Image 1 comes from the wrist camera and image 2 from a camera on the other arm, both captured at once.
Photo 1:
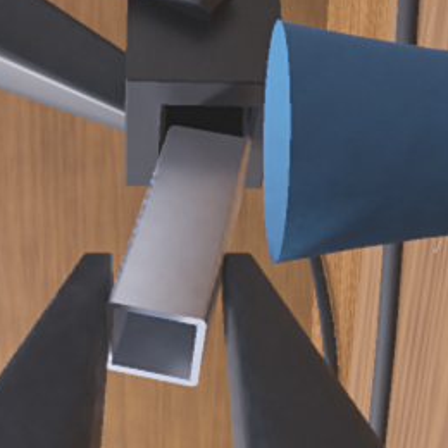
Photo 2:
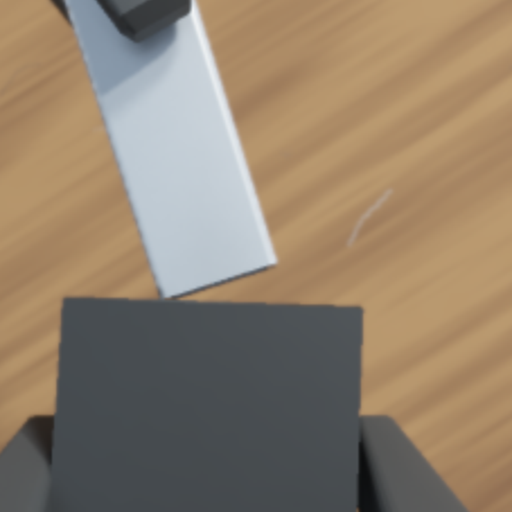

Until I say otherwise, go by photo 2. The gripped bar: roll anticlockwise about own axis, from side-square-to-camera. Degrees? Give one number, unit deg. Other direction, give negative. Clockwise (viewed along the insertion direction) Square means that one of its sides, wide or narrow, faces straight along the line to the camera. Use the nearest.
-1
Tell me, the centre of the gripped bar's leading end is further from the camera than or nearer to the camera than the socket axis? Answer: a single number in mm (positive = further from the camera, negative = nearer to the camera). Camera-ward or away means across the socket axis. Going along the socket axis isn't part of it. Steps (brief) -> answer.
Photo 2: tip at [219, 283], socket at [204, 327]
Photo 1: tip at [206, 165], socket at [206, 134]
Let g be the gap along the axis, d the offset away from photo 2's camera, and s the offset to the right in photo 2
s ≈ 1.6 mm
In photo 2 it looks 5.7 mm out along the axis: 0.98 g - 0.21 d = 5.7
In photo 1 it looks -0.2 mm across the axis (right is positive): 1.0 d - 0.01 s = -0.2
Solving: g = 5.8 mm, d = -0.2 mm
Answer: -0.2
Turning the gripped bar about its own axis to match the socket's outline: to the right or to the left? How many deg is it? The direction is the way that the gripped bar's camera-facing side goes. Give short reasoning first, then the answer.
Across its tip, its midline runs from [163, 301] to [276, 265]
Matched to the socket, that would run from [163, 301] to [276, 265]
So it's rolled about 0°
Answer: 0°
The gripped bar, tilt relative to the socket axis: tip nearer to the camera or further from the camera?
further
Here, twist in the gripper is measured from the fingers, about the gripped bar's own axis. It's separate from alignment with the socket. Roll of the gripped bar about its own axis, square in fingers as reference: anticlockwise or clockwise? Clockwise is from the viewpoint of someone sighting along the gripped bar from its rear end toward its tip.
clockwise
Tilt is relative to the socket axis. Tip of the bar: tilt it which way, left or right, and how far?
21° to the left
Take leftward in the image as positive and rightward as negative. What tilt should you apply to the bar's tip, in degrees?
21°
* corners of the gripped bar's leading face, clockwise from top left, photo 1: [169, 124], [251, 139], [240, 203], [163, 189]
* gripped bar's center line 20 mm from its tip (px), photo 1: [185, 233]
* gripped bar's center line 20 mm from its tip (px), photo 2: [171, 130]
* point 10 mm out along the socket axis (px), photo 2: [208, 250]
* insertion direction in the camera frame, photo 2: [-0.05, 0.99, -0.13]
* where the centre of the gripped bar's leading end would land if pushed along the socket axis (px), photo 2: [217, 328]
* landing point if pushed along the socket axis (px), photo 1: [205, 139]
